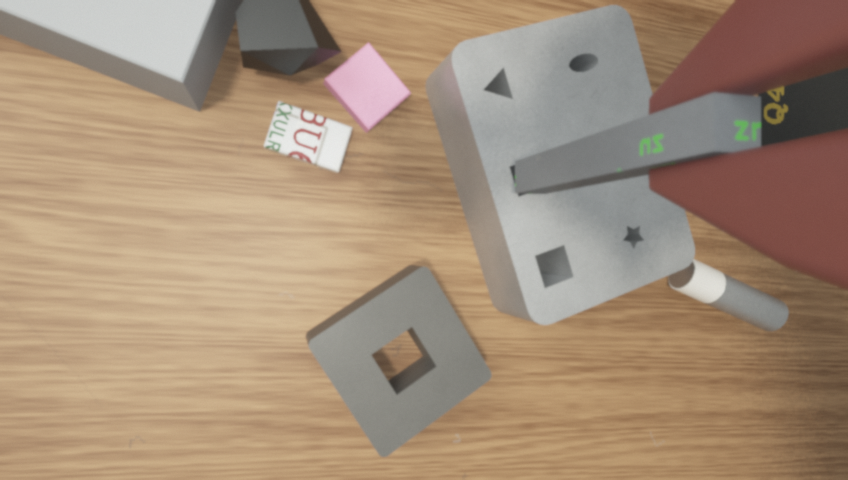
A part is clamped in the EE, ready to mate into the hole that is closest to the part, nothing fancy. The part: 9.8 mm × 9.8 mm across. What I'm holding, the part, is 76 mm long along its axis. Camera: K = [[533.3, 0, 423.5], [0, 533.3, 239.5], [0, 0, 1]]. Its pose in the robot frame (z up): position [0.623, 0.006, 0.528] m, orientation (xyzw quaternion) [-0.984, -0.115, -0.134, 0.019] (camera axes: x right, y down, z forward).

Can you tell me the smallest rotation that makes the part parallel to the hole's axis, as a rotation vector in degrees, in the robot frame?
[0, 0, 0]
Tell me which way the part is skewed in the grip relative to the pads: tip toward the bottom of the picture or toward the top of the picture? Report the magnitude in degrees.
0 deg
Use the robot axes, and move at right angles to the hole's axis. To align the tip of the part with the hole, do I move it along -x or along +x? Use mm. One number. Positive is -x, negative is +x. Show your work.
Move toward the bottom of the picture ≈ -0.3 mm, along [0.48, -0.88, 0.00]
Move to the far side ≈ 2.7 mm, along [0.88, 0.48, 0.00]
x: -0.3 × 0.48 + 2.7 × 0.88 = 2.2 mm
Final answer: -2.2
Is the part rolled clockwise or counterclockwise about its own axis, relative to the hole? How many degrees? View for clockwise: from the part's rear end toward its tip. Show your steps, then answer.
Across its tip, its midline runs from [529, 161] to [529, 193]
Matched to the hole, that would run from [525, 162] to [534, 193]
So it's rolled about 18° clockwise
Final answer: Clockwise, 18 deg
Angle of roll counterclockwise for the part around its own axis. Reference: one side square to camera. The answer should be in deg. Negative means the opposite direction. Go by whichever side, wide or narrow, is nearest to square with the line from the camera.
-15
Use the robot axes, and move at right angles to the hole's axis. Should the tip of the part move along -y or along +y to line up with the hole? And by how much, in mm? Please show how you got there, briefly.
Move toward the bottom of the picture ≈ -0.3 mm, along [0.48, -0.88, 0.00]
Move to the far side ≈ 2.7 mm, along [0.88, 0.48, 0.00]
y: -0.3 × -0.88 + 2.7 × 0.48 = 1.6 mm
Final answer: +y, 1.6 mm
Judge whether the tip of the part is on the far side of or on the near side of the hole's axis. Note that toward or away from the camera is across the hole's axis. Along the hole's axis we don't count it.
Near side
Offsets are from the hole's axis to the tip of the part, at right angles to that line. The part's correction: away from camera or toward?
Away from the camera.
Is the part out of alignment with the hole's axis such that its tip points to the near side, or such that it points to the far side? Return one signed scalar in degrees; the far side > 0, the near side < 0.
0
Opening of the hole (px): [527, 177]
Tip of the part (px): [529, 177]
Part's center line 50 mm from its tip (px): [635, 150]
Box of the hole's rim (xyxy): [509, 157, 545, 196]
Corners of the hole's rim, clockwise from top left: [509, 166], [536, 157], [545, 187], [518, 196]
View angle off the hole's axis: 27 deg
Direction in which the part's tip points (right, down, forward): [-0.27, 0.01, 0.96]
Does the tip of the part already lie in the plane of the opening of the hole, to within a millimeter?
No
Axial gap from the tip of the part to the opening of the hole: 6.4 mm
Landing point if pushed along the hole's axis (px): [520, 180]
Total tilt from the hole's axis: 0 deg
